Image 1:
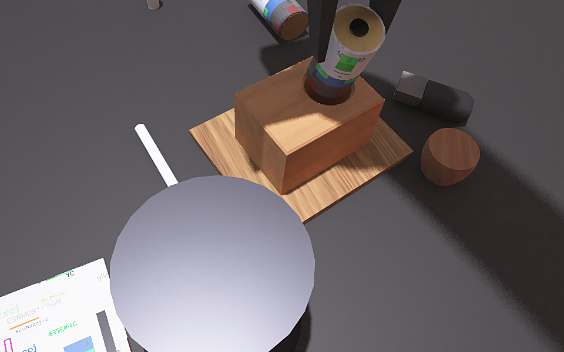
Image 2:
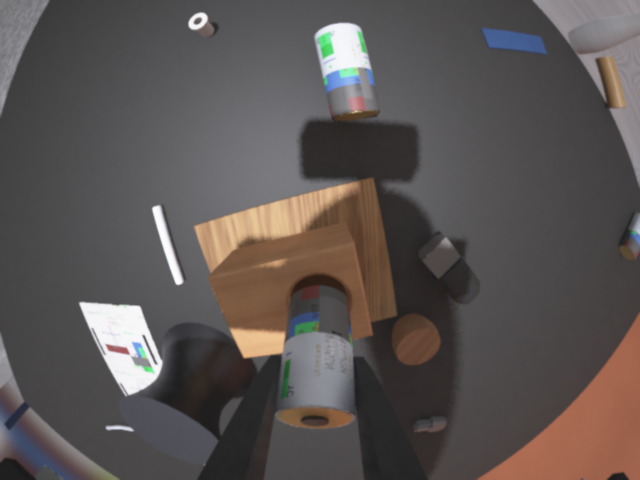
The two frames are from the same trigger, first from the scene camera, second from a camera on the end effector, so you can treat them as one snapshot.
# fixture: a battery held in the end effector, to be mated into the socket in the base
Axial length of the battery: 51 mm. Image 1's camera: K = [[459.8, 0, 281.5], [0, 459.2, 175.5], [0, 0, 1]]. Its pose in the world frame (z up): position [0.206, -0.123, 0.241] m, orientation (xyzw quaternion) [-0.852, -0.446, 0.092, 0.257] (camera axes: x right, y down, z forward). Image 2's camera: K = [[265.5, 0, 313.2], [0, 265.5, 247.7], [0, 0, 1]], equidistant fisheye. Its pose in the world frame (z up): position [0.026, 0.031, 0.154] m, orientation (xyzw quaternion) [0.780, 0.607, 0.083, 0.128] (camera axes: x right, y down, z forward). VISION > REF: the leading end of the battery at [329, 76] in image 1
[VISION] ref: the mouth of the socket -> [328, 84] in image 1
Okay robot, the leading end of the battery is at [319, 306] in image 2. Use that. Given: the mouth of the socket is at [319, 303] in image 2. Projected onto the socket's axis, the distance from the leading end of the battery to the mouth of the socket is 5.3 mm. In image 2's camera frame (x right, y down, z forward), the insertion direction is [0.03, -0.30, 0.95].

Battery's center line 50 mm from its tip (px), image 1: [358, 28]
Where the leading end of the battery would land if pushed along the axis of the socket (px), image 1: [327, 83]
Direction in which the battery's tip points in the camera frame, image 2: [0.04, -0.59, 0.81]
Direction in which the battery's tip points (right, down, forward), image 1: [-0.17, 0.23, 0.96]
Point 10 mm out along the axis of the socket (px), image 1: [331, 72]
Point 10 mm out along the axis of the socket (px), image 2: [318, 314]
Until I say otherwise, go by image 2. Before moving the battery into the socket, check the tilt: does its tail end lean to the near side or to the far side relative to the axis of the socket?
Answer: Far side
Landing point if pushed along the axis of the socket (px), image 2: [319, 300]
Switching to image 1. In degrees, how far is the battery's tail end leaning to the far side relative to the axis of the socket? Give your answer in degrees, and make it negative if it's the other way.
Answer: -16
